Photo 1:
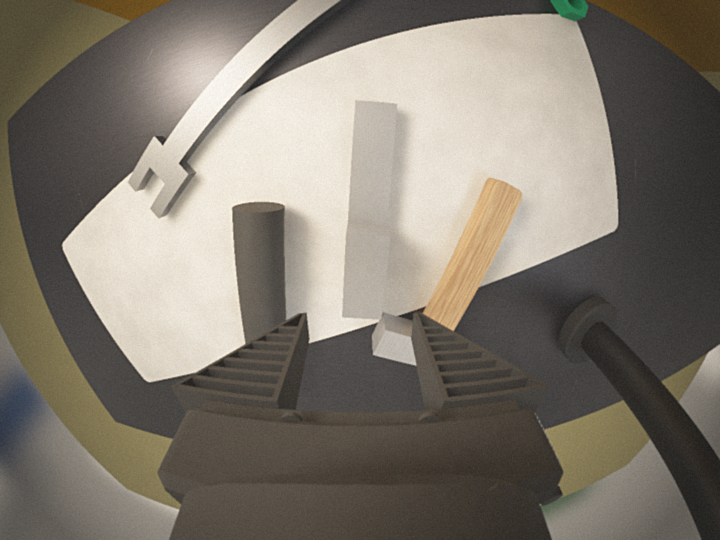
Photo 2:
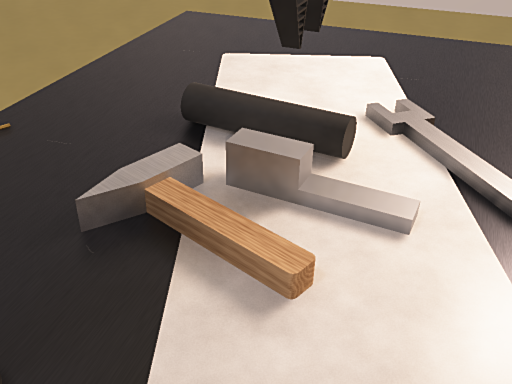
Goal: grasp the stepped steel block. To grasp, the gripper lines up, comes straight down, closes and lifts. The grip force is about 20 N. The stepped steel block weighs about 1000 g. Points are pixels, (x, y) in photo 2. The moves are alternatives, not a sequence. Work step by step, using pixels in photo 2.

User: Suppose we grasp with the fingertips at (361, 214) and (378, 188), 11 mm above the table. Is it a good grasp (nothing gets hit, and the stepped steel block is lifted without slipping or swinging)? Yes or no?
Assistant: Way in: clear.
The fingers overlap it by 4 mm from their tips.
Width at the pads: 30 mm
Once gripped, the pads press on it head-on.
Weight: about 1000 g
Center of mass: (296, 176), 66 mm horizontally from the middle of where it's gripped
That's more twist than the pads can resist.
Answer: No

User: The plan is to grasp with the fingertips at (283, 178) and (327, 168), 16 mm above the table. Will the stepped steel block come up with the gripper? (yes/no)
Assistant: Way in: a finger hits the stepped steel block at (288, 154).
Answer: no

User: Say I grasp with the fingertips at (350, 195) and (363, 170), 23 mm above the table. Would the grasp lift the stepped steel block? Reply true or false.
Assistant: Way in: clear.
Between the pads: nothing. They close 8 mm short of it.
Answer: false

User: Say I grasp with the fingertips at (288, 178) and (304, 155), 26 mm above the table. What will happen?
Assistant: Way in: clear.
The fingers overlap it by 17 mm from their tips.
Width at the pads: 31 mm
Once gripped, the pads press on it head-on.
Weight: about 1000 g
Center of mass: (296, 176), 0 mm horizontally from the middle of where it's gripped
The pads can hold that.
Answer: It's held firmly, and lifts cleanly.

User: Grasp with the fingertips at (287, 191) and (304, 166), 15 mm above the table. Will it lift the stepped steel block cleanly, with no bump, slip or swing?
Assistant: Way in: clear.
The fingers overlap it by 28 mm from their tips.
Width at the pads: 31 mm
Once gripped, the pads press on it head-on.
Weight: about 1000 g
Center of mass: (296, 176), 0 mm horizontally from the middle of where it's gripped
The pads can hold that.
Answer: Yes.

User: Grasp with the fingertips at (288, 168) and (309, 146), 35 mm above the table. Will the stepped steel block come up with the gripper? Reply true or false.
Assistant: Way in: clear.
The fingers overlap it by 9 mm from their tips.
Width at the pads: 31 mm
Once gripped, the pads press on it head-on.
Weight: about 1000 g
Center of mass: (296, 176), 1 mm horizontally from the middle of where it's gripped
The pads can hold that.
Answer: true

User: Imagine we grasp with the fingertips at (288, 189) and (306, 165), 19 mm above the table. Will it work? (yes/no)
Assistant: Way in: clear.
The fingers overlap it by 24 mm from their tips.
Width at the pads: 30 mm
Once gripped, the pads press on it head-on.
Weight: about 1000 g
Center of mass: (296, 176), 5 mm horizontally from the middle of where it's gripped
The pads can hold that.
Answer: yes

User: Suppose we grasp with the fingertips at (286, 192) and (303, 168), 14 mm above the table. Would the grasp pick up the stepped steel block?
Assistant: Way in: clear.
The fingers overlap it by 29 mm from their tips.
Width at the pads: 31 mm
Once gripped, the pads press on it head-on.
Weight: about 1000 g
Center of mass: (296, 176), 0 mm horizontally from the middle of where it's gripped
The pads can hold that.
Answer: Yes.
